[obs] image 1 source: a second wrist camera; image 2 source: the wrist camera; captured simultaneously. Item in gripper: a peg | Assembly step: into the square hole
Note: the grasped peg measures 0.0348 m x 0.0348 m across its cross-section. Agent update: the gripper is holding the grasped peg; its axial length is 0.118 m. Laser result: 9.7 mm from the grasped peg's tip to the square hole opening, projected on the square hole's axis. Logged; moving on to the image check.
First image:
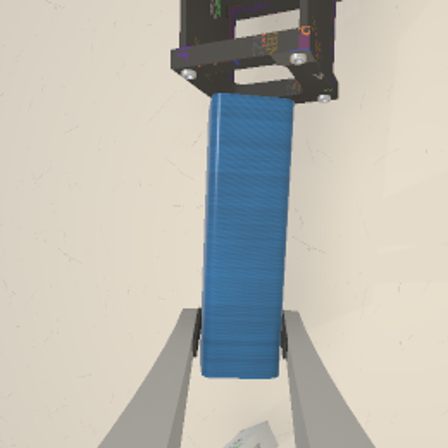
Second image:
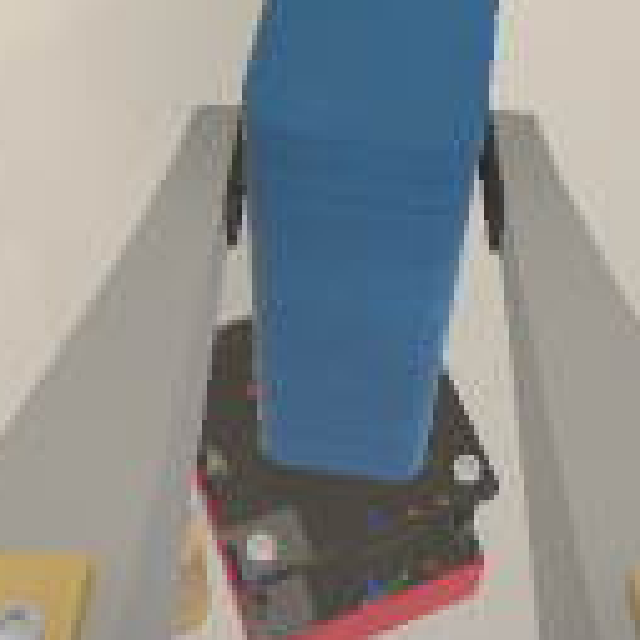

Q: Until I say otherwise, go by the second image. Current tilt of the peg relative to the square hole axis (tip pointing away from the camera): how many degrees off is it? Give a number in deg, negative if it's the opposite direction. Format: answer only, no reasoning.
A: -2
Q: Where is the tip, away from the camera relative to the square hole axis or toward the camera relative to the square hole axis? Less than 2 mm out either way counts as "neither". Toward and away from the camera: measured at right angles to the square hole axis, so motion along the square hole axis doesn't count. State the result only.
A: neither
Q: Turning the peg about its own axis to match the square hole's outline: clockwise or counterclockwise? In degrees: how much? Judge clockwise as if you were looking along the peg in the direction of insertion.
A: 30° counterclockwise
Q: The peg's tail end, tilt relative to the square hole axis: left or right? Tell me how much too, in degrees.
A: 1° right
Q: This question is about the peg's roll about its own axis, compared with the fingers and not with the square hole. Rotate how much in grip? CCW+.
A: +7°
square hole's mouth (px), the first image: (257, 84)
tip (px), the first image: (249, 107)
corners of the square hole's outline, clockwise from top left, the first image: (203, 74), (284, 63), (306, 93), (235, 101)
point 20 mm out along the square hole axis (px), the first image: (256, 131)
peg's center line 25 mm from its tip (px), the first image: (246, 165)
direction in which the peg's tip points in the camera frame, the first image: [0.05, -0.99, -0.12]
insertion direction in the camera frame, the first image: [0.02, -1.00, -0.09]
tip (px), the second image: (349, 396)
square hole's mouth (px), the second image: (334, 416)
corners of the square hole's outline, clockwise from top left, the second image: (234, 374), (379, 323), (439, 460), (286, 519)
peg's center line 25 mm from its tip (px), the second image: (353, 341)
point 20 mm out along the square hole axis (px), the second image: (334, 378)
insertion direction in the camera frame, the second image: [-0.02, 0.61, 0.79]
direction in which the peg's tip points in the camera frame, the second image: [-0.04, 0.64, 0.77]
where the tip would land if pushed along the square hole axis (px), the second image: (349, 414)
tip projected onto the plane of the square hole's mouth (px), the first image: (249, 85)
